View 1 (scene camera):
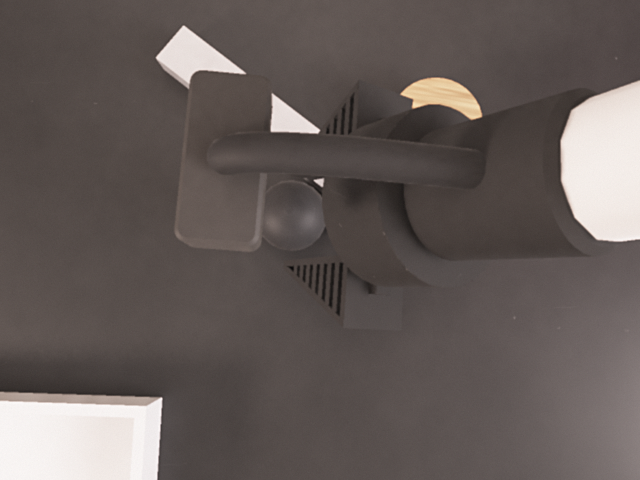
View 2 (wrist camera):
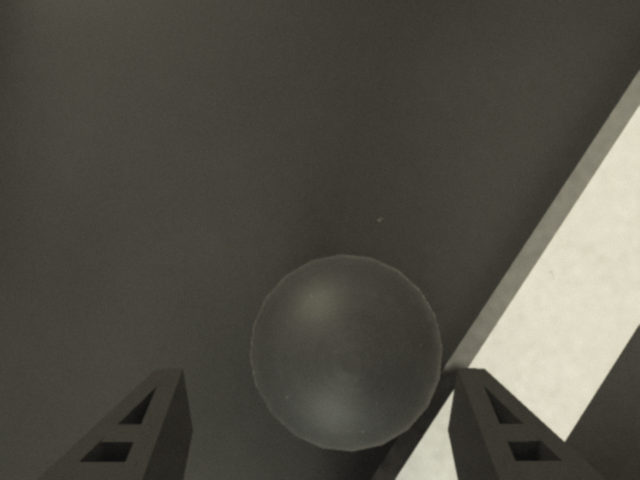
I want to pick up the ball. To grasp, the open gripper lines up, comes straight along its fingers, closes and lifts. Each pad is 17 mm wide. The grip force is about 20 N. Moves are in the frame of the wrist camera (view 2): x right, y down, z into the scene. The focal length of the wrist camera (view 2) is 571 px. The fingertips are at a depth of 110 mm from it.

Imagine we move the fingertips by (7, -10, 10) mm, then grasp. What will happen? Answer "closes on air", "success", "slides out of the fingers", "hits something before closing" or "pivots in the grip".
slides out of the fingers
